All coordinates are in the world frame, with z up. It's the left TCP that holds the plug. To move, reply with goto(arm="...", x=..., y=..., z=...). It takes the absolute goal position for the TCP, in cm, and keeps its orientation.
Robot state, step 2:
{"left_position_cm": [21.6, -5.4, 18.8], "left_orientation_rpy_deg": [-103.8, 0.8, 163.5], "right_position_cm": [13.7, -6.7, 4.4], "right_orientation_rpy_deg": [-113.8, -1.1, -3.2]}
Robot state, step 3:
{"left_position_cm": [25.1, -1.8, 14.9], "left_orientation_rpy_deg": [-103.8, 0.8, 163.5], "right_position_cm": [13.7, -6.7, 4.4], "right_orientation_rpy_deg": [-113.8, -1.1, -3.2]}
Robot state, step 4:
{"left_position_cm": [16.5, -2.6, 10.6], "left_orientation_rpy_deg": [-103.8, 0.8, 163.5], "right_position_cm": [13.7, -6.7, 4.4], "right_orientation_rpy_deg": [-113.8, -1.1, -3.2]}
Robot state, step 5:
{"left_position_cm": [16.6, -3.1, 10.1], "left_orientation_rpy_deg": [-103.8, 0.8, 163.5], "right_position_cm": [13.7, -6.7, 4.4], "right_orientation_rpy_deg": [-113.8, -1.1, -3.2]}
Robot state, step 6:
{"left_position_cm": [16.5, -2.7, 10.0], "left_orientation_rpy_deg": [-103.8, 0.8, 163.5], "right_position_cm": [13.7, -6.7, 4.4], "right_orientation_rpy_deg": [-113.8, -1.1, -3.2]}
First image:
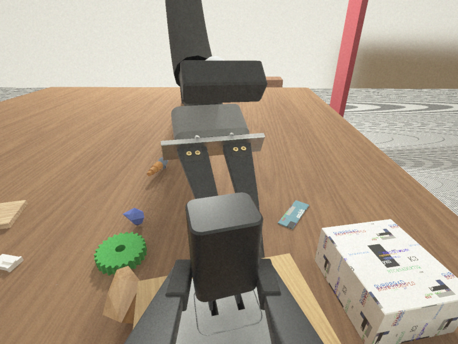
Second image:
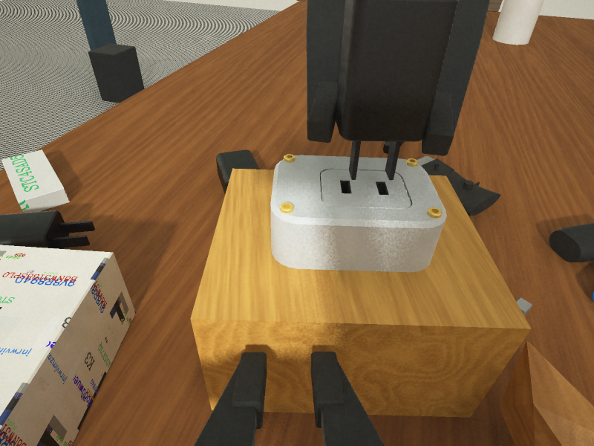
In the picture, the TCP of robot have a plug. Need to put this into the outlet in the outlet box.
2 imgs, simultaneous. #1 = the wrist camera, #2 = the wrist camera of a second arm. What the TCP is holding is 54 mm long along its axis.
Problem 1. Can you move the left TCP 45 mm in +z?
goto(arm="left", x=16.5, y=-2.7, z=14.5)
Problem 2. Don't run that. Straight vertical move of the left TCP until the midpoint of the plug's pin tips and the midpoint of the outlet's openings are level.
goto(arm="left", x=16.5, y=-2.7, z=9.6)
